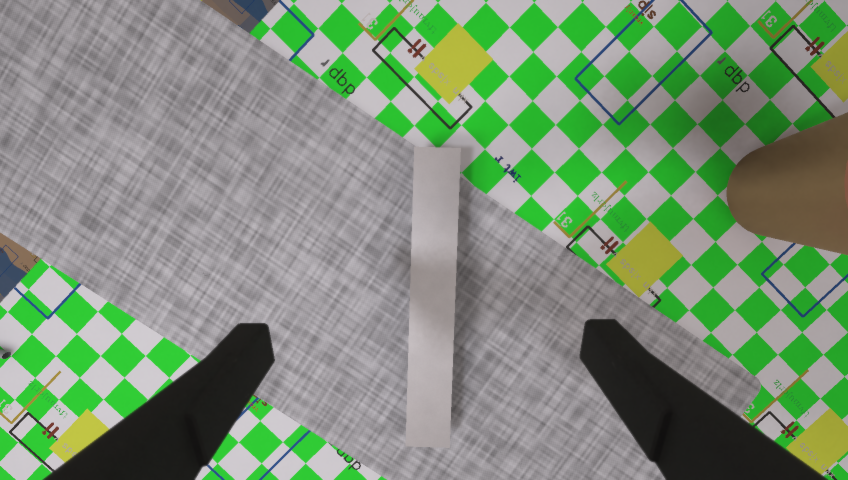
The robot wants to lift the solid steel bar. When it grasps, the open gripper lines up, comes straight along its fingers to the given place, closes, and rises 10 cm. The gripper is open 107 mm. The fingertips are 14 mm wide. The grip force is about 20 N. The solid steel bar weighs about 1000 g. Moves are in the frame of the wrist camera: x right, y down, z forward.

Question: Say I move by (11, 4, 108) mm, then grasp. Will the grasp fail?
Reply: No.
